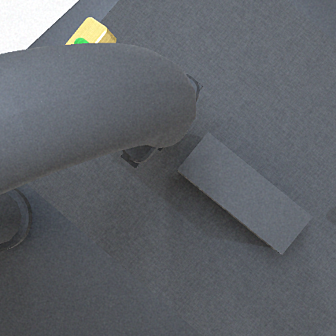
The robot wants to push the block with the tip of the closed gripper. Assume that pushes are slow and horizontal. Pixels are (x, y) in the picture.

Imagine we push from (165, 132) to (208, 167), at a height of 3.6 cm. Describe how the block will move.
It slides along with almost no turn.
